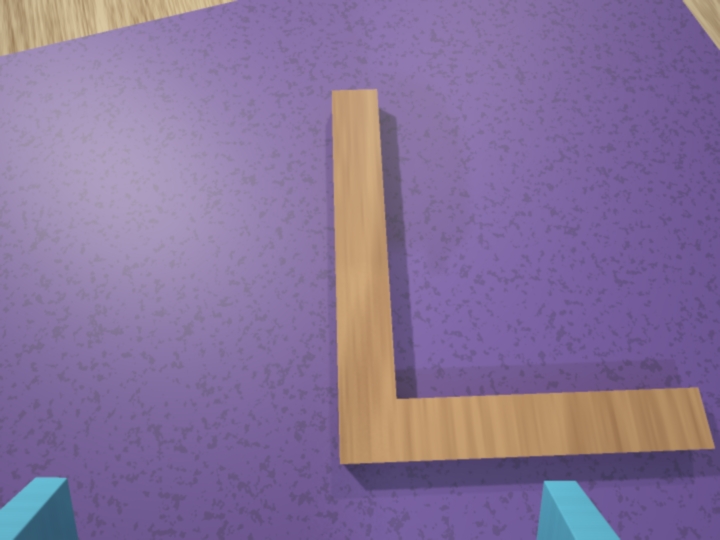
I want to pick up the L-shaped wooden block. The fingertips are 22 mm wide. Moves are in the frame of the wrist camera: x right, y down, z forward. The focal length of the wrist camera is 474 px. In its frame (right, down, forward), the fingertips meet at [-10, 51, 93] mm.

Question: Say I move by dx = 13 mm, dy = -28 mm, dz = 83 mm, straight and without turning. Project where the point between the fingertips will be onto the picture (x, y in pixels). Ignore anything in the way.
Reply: [366, 331]

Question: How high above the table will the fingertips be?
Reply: 27 mm

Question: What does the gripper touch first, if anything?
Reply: Nothing

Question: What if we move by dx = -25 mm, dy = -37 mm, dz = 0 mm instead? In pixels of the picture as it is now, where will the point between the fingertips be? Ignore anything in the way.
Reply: [177, 341]

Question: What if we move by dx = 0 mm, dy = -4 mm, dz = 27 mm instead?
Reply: [319, 455]
